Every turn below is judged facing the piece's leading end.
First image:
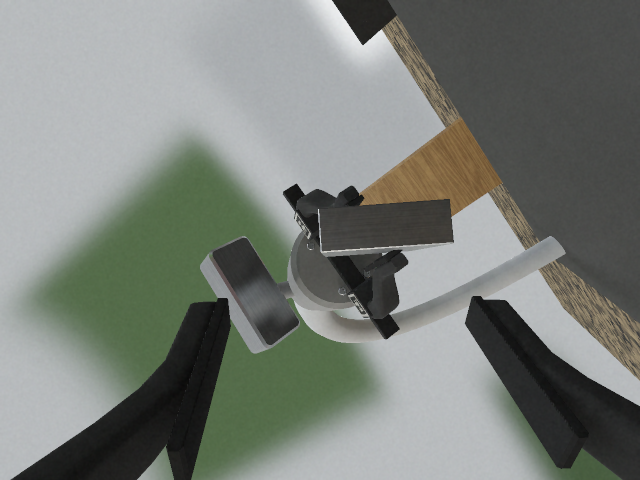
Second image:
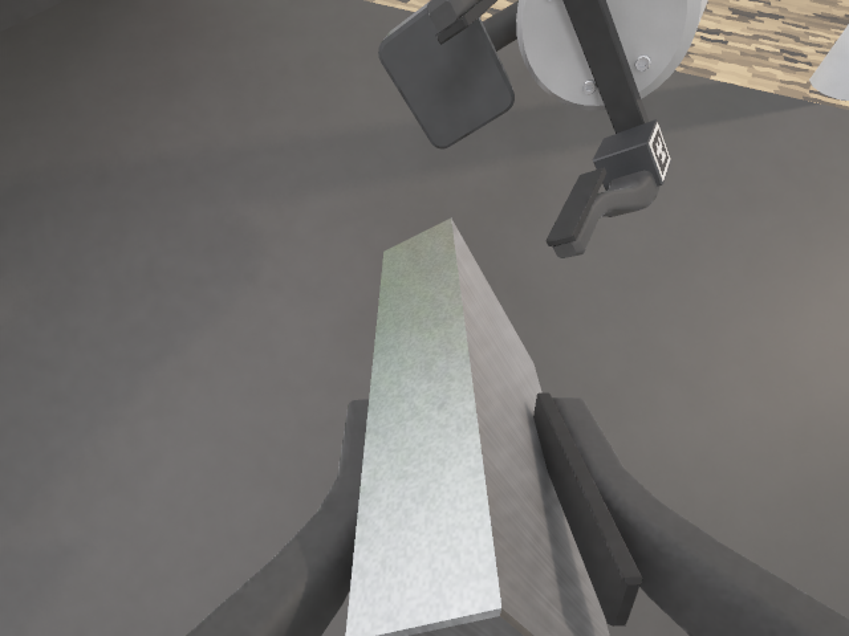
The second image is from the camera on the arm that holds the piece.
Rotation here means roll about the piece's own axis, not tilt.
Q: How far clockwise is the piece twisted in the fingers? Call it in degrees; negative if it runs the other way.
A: 31.1
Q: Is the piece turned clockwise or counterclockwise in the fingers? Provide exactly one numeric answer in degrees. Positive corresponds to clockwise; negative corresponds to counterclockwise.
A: 31.1
